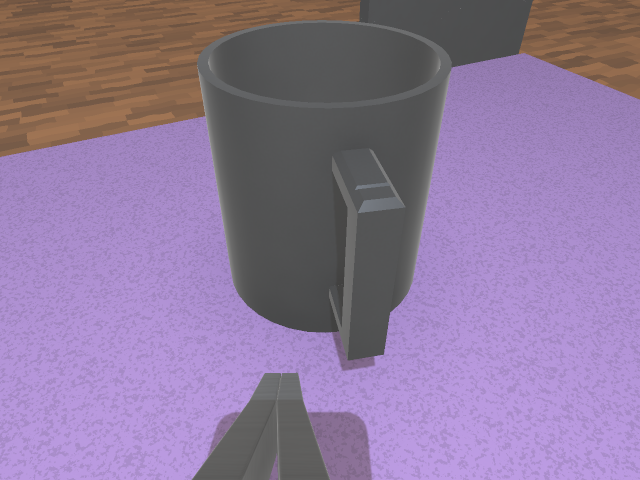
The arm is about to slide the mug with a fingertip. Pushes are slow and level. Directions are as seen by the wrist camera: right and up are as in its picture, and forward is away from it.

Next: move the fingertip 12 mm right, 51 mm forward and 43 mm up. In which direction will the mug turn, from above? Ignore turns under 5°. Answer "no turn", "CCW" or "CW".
no turn

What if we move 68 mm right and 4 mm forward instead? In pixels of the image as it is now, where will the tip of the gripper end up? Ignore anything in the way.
(495, 393)
